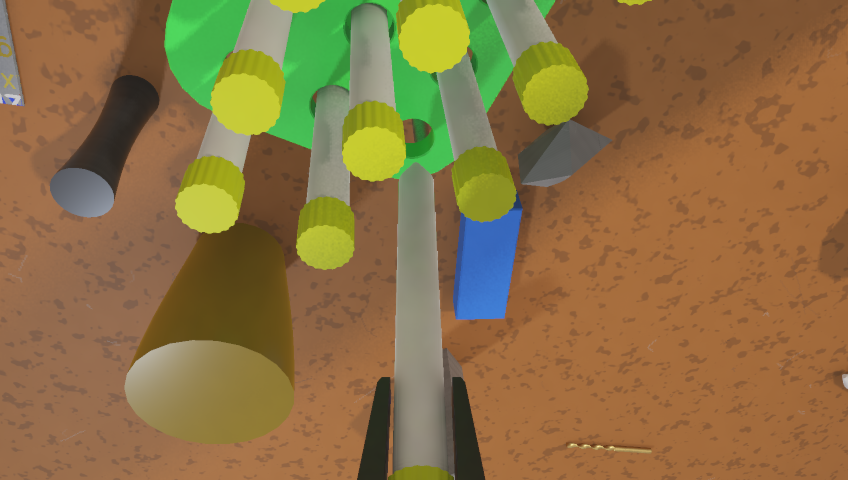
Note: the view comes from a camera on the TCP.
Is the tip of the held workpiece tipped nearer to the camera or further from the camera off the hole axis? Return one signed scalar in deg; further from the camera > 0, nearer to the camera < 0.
+1
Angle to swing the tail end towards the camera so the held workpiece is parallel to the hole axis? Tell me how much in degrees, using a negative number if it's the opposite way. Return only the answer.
-1
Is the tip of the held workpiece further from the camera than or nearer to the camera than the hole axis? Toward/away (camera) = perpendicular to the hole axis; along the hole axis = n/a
further
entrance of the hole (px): [412, 138]
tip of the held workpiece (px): [415, 165]
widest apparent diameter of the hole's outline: 44 px
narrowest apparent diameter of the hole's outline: 38 px
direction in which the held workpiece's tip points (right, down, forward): [-0.01, -0.63, 0.78]
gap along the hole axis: 7 mm
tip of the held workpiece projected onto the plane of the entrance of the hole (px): [414, 151]
